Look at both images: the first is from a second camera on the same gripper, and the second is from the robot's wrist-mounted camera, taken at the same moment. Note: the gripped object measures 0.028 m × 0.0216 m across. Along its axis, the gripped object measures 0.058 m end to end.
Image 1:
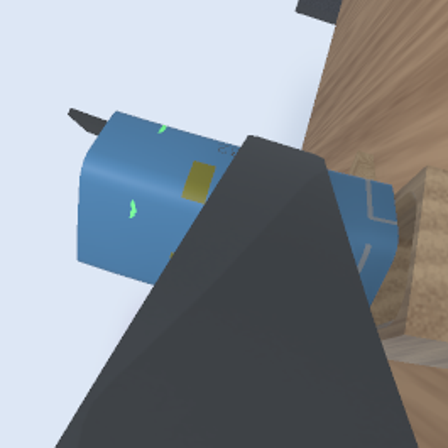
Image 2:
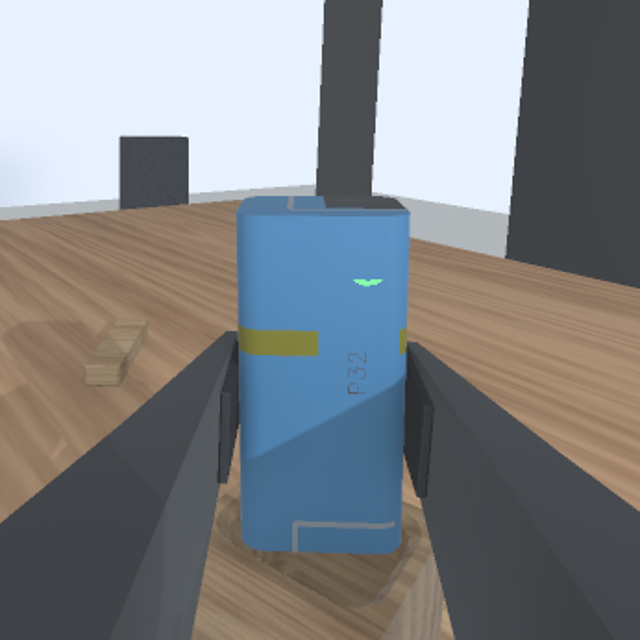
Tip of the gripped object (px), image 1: [372, 259]
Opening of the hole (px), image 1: [380, 268]
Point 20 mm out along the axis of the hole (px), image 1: [284, 244]
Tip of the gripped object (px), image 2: [319, 509]
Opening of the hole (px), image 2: [318, 524]
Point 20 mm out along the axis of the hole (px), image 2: [323, 423]
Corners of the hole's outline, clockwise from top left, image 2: [216, 525], [286, 465], [418, 524], [363, 607]
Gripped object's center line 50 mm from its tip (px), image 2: [320, 248]
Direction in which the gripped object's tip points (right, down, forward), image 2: [0.01, 0.99, 0.14]
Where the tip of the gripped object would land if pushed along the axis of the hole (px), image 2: [318, 517]
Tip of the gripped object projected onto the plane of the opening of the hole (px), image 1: [379, 261]
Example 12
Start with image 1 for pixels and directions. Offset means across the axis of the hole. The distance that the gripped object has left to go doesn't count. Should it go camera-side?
Yes.
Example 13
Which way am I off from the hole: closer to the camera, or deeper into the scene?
Deeper into the scene.
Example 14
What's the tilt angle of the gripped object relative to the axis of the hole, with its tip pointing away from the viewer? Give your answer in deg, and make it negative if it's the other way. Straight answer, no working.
-1.4
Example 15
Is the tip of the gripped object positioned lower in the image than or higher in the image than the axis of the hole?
Higher
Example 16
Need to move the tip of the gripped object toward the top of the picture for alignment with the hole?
No
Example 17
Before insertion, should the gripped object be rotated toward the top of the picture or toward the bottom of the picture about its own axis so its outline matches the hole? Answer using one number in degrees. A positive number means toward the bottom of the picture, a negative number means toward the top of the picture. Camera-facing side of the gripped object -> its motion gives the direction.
32.2
